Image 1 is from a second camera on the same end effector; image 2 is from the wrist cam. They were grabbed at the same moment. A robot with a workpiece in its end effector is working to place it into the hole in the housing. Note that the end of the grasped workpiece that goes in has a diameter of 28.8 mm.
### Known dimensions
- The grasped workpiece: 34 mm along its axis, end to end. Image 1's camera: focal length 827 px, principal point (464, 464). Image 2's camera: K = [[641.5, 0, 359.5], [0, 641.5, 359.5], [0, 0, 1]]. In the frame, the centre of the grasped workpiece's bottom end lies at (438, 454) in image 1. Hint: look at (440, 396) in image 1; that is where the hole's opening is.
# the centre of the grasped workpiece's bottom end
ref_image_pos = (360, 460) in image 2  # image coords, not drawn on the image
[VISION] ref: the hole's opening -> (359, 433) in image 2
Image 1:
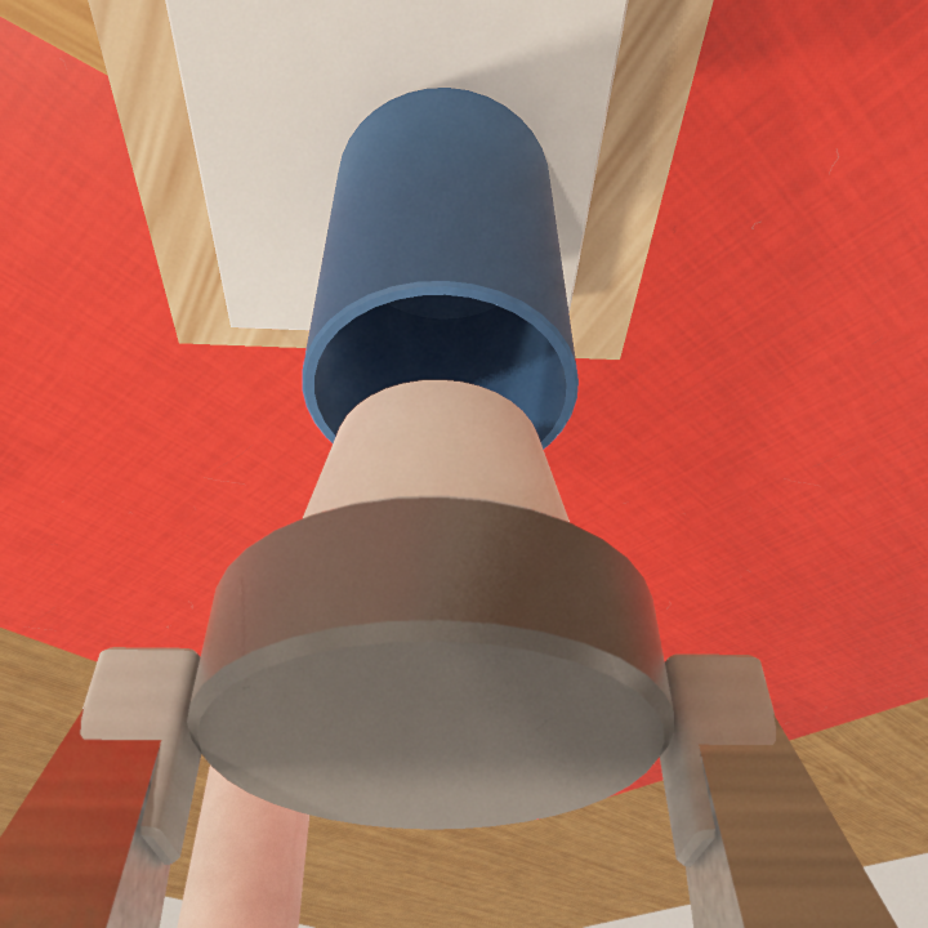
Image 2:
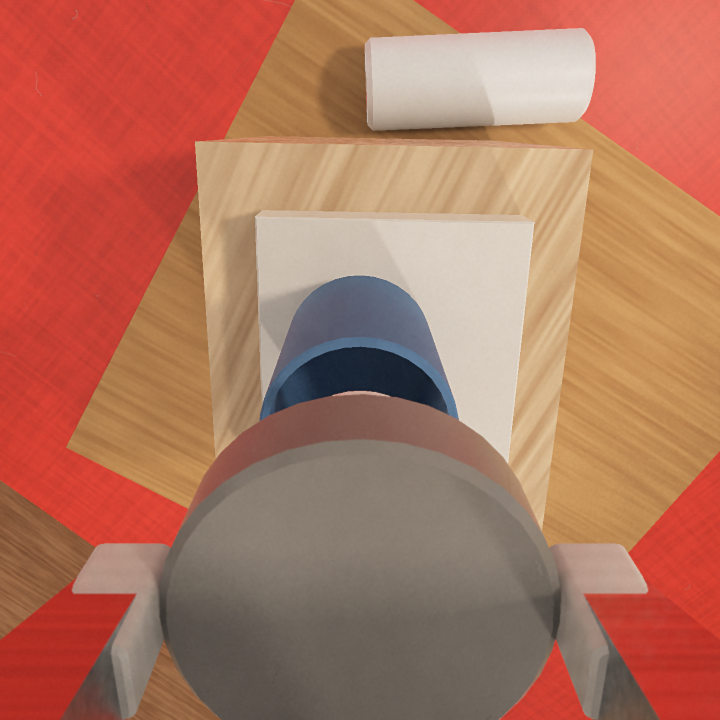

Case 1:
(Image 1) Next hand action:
It's lined up and straight, so slide it straight in.
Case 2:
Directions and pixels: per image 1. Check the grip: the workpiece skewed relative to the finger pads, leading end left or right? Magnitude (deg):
0°
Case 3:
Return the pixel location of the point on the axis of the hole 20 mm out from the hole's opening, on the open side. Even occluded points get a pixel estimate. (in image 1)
(438, 533)
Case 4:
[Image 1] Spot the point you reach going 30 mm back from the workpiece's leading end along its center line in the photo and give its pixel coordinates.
(433, 712)
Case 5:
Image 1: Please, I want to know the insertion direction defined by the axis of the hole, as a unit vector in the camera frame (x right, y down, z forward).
[-0.01, -0.75, 0.66]
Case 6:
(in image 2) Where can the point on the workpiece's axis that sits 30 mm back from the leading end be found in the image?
(359, 600)
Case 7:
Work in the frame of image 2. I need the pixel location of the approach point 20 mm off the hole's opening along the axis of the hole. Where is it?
(358, 500)
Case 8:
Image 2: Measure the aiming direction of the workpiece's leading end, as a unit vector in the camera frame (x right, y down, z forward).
[0.00, -0.34, 0.94]
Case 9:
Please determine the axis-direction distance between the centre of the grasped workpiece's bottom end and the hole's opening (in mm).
9.2 mm
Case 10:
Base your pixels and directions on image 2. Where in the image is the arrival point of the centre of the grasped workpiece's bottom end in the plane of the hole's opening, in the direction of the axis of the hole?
(360, 433)
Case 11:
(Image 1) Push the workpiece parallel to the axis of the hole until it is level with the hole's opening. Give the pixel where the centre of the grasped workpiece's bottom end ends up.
(439, 396)
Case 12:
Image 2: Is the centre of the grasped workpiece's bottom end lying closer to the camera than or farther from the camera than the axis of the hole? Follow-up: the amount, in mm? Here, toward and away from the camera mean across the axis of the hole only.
0.0 mm
